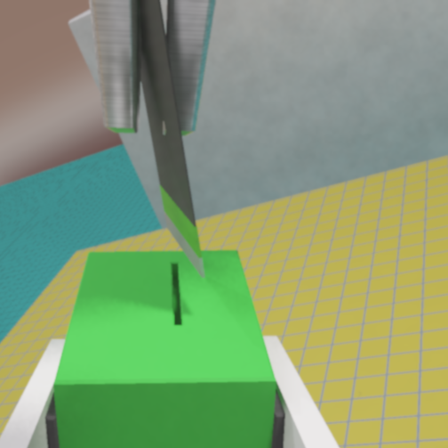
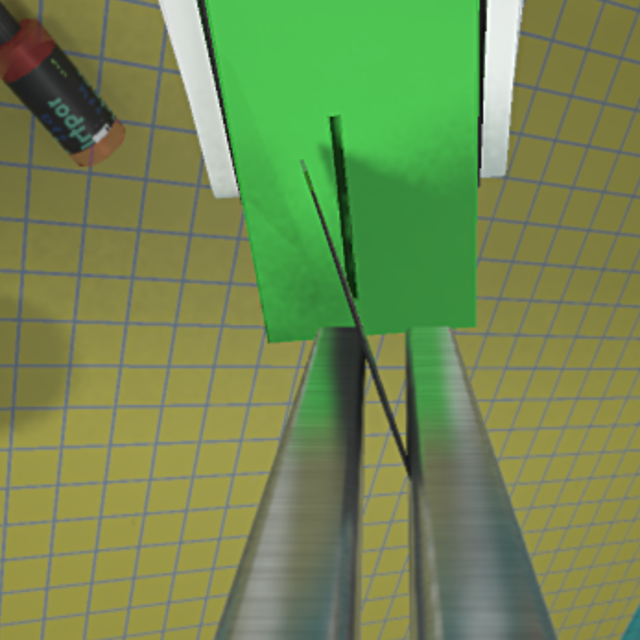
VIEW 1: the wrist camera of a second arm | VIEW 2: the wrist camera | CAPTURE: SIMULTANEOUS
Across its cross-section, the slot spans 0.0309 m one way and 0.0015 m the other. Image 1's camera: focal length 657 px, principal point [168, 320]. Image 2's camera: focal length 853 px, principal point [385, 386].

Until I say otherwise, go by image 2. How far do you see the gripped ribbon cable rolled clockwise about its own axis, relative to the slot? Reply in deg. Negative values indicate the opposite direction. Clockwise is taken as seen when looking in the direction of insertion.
-12
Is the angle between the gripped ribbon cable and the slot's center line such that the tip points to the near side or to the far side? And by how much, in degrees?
far side, 2°
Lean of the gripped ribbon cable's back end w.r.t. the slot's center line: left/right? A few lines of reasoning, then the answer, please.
Tip at [334, 251]
30 mm back along its center line: [374, 370]
If it were straight, that would be at [335, 379]
The difference has a component of 39.7 px right
At about 8.37 px/mm, that's 39.7 / 8.37 = 4.7 mm
Its back end leans asin(4.7 / 30) = 9° that way, so its tip points left
So: right
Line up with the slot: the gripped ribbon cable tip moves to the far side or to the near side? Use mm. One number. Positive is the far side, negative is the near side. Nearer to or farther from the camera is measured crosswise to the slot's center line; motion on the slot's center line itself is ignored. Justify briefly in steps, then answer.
Image 2: tip at [334, 251], slot at [344, 215]
Image 1: tip at [184, 250], slot at [176, 290]
Let g be the gap along the axis, d the offset away from image 2's camera, and s the offset to the right in image 2
s ≈ -1.5 mm
In image 2 it looks 5.2 mm out along the axis: 0.47 g + 0.88 d + 0.01 s = 5.2
In image 1 it looks 8.1 mm out along the axis: 0.91 g + 0.41 d + 0.02 s = 8.1
Solving: g = 8.2 mm, d = 1.5 mm
So: -1.5
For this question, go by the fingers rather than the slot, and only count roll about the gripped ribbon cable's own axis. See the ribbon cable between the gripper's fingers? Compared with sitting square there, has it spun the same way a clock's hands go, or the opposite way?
It has spun the opposite way to a clock's hands, by 16°.
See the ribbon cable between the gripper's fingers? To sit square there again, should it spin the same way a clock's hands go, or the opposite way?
It should spin the same way as a clock's hands, by 16°.
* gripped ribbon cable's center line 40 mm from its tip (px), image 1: [148, 39]
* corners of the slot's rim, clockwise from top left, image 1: [171, 262], [178, 262], [182, 324], [174, 324]
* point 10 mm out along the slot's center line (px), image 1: [176, 244]
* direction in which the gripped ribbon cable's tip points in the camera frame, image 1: [0.17, 0.87, 0.47]
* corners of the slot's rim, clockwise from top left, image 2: [328, 117], [339, 116], [357, 299], [348, 299]
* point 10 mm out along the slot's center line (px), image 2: [344, 248]
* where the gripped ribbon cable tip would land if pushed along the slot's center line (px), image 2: [334, 224]
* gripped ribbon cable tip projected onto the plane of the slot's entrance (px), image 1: [184, 287]
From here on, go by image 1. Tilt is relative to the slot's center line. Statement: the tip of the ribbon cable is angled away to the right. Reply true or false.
true
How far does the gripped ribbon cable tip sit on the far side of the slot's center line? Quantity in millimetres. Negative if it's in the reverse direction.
1.4
